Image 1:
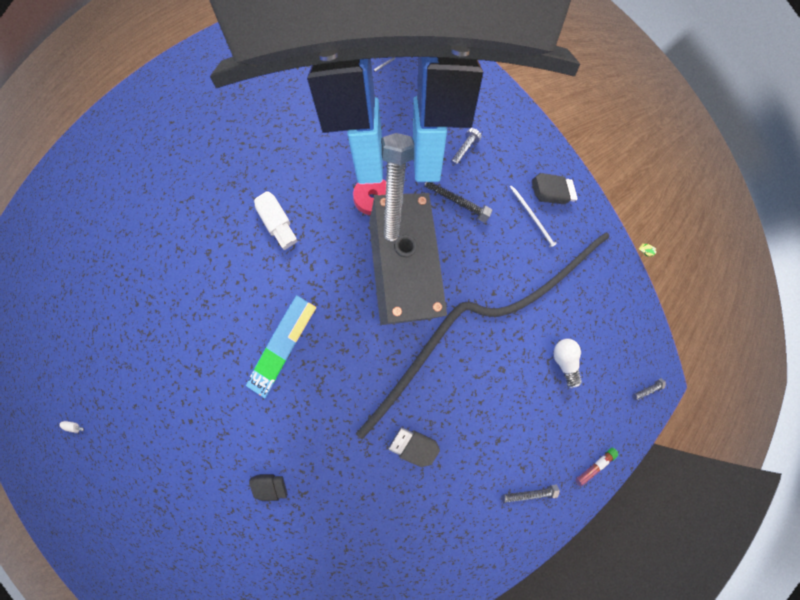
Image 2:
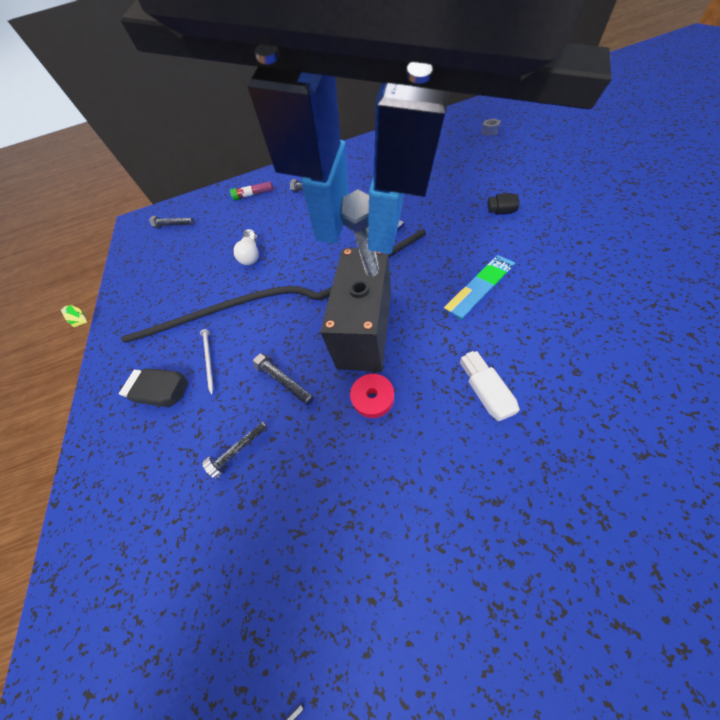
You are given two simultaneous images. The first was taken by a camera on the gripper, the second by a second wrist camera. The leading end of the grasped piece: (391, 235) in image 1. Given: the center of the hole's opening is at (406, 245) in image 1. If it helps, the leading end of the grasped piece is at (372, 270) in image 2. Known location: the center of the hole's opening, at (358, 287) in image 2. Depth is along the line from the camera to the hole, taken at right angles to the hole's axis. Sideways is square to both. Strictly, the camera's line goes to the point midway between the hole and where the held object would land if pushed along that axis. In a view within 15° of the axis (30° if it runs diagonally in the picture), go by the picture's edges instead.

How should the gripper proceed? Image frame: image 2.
Tilt the grasped piece's upper end 4° to the right and 23° further from the camera, pivoting on its bottom. Shift the grasped piece 9.6 mm to the left and 4.1 mm further from the camera. Then slide it straight in.
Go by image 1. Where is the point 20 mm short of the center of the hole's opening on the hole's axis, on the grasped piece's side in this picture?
(413, 233)
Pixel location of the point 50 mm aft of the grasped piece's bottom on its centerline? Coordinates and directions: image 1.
(397, 154)
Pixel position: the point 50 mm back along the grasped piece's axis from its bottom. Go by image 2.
(358, 216)
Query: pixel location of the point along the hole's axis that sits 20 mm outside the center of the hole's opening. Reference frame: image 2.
(354, 261)
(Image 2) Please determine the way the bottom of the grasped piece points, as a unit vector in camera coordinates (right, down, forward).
[0.15, 0.13, 0.98]
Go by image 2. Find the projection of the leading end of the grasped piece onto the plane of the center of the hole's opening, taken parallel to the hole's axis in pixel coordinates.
(374, 288)
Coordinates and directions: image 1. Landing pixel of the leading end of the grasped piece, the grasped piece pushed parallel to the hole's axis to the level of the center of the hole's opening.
(387, 243)
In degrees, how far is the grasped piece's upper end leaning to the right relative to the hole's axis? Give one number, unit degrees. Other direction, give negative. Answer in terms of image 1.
-14
